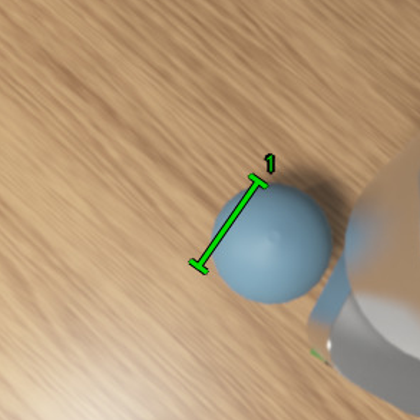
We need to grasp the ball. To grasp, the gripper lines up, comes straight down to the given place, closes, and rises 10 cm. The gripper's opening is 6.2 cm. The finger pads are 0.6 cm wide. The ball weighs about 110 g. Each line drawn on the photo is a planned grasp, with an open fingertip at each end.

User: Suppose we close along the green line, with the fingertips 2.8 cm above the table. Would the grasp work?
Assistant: No.
